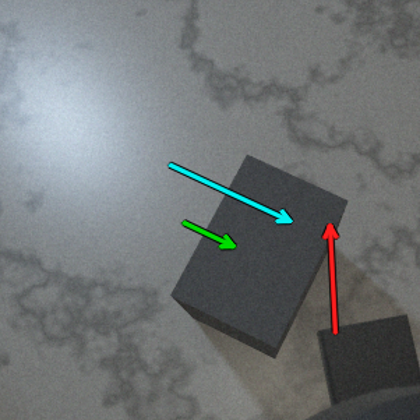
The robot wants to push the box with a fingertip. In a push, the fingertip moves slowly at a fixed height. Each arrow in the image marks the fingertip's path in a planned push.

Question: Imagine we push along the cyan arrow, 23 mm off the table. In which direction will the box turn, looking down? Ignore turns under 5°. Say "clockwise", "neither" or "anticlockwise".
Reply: clockwise

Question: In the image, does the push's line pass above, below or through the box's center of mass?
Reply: Above it

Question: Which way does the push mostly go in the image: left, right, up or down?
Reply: right
